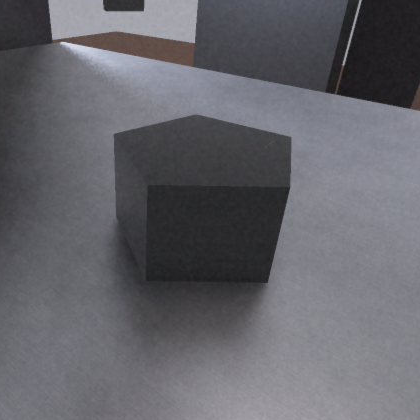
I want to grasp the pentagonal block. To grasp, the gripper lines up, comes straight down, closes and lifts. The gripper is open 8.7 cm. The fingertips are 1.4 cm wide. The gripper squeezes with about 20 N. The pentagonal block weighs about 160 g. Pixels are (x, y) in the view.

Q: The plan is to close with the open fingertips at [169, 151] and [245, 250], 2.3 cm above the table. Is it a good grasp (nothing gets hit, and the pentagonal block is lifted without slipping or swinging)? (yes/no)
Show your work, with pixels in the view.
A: Way in: clear.
The fingers overlap it by 2.1 cm from their tips.
Width at the pads: 7.3 cm
Once gripped, the pads press on it about 20° from head-on.
Weight: about 160 g
Center of mass: [201, 192], 0.2 cm horizontally from the middle of where it's gripped
The pads can hold that.
Answer: yes
